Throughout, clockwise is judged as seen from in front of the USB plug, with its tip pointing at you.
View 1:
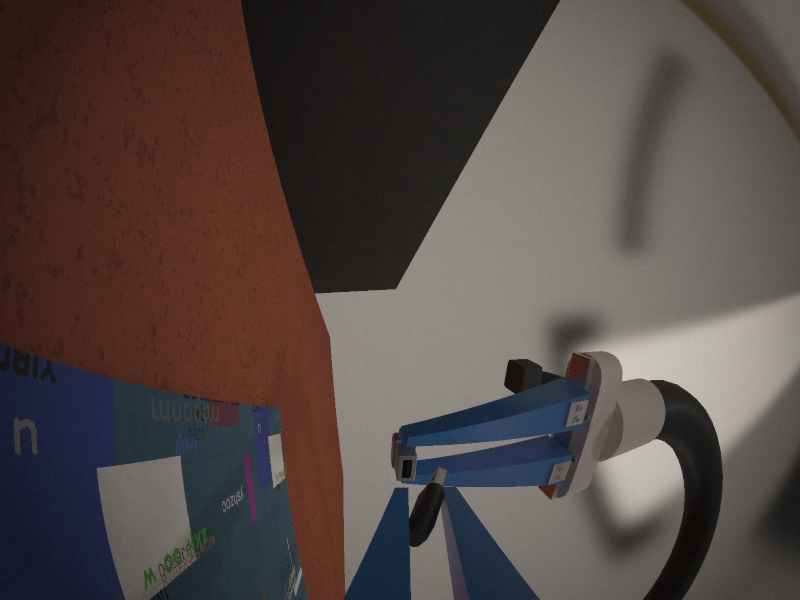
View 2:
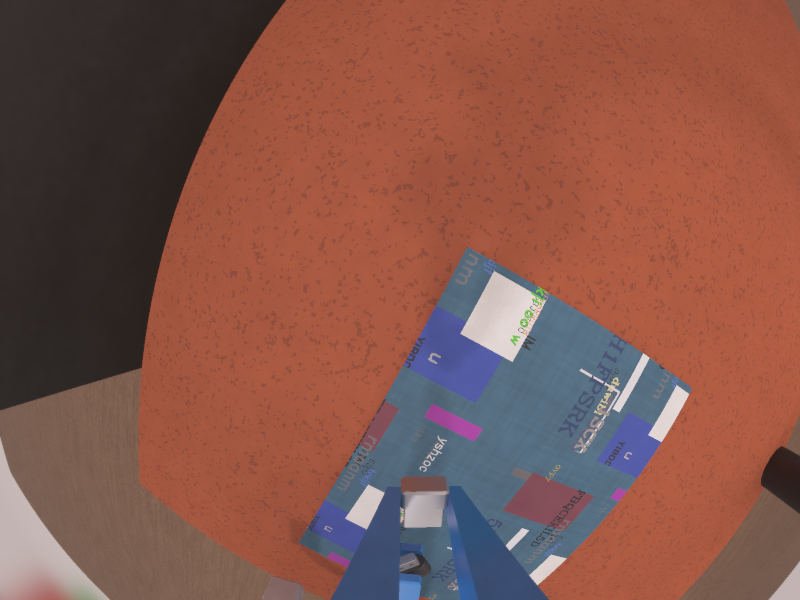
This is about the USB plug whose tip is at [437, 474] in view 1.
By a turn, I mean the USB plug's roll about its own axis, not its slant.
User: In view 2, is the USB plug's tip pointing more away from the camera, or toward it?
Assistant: toward
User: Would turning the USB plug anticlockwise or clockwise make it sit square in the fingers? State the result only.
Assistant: clockwise
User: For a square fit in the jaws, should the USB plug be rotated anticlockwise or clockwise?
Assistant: clockwise
